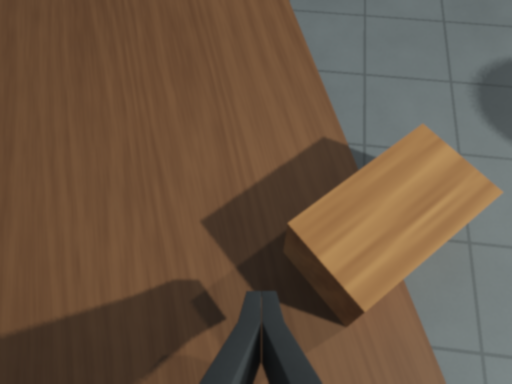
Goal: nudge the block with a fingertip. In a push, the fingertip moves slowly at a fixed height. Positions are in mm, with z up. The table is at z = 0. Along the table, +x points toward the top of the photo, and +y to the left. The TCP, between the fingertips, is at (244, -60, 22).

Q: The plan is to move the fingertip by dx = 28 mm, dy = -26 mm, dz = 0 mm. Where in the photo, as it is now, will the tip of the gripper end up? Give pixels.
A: (328, 236)

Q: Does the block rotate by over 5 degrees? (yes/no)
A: yes

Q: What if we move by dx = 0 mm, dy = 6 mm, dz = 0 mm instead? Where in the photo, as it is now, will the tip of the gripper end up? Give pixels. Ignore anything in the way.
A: (244, 310)

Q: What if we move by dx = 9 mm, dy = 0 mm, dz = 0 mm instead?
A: (261, 285)

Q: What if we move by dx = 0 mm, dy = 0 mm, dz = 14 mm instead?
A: (261, 302)
